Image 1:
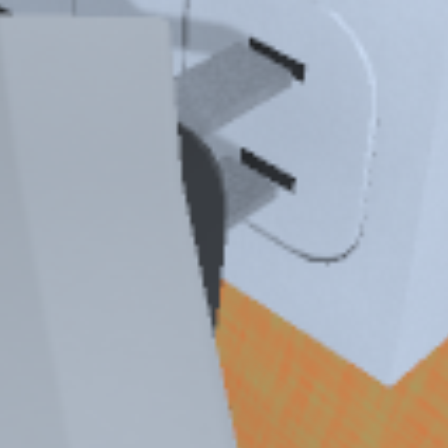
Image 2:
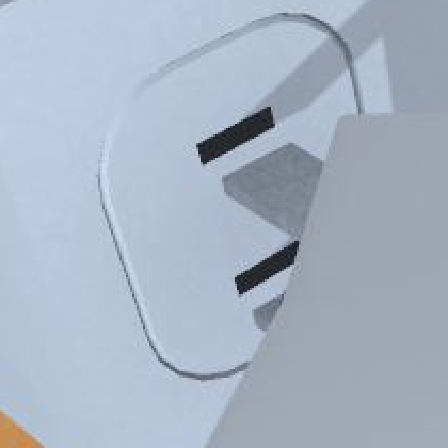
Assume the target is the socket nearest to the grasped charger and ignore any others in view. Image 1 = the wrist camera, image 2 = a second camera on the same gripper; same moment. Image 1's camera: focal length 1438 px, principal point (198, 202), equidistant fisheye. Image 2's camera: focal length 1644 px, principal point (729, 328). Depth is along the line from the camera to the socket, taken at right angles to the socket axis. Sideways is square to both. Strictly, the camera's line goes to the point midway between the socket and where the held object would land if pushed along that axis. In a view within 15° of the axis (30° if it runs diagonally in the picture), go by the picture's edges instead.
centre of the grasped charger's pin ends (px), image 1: (260, 119)
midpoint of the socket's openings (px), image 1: (271, 116)
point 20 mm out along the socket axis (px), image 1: (116, 213)
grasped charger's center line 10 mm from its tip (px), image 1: (184, 166)
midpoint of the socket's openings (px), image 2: (254, 203)
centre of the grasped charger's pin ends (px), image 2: (269, 233)
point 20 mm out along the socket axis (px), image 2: (423, 308)
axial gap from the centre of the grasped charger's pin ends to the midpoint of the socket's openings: 2.5 mm
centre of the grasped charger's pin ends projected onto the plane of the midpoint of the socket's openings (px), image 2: (249, 221)
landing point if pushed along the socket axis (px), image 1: (279, 108)
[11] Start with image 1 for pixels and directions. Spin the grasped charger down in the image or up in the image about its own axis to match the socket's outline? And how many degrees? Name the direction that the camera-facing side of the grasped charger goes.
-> 1.7 degrees up
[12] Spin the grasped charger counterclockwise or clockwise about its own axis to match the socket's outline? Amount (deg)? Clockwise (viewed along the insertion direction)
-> 1.7 degrees counterclockwise
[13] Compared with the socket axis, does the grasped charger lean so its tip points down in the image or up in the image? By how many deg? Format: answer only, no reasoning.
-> 0.6 degrees down
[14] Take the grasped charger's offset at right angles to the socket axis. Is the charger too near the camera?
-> Yes
